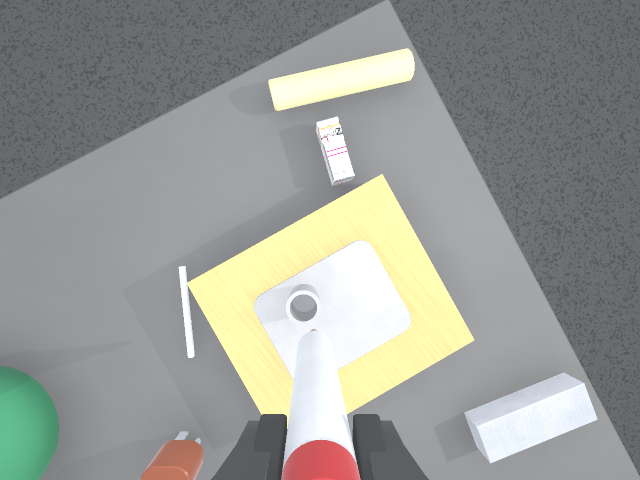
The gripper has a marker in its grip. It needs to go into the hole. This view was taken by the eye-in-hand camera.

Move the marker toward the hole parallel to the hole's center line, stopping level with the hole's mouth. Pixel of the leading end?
[313, 323]

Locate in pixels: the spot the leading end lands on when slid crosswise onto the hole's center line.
[303, 312]

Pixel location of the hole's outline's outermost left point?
[289, 307]

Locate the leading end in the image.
[313, 329]

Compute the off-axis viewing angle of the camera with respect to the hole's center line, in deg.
12 degrees

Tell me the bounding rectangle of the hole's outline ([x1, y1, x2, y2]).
[289, 294, 317, 321]

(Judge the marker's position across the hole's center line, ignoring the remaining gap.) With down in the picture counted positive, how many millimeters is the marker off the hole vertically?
9.3 mm

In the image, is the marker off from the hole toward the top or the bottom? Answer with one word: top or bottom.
bottom

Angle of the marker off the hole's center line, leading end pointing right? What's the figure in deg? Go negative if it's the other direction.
0

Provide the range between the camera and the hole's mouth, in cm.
19.7 cm

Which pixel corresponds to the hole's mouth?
[303, 307]

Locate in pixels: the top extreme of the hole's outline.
[303, 294]

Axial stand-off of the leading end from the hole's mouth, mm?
Unclear from nearly end-on: roughly 3 to 23 mm. A look from the side would help.

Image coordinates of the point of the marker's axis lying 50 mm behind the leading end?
[315, 361]

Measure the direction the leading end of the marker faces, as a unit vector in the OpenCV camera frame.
[-0.03, 0.02, 1.00]
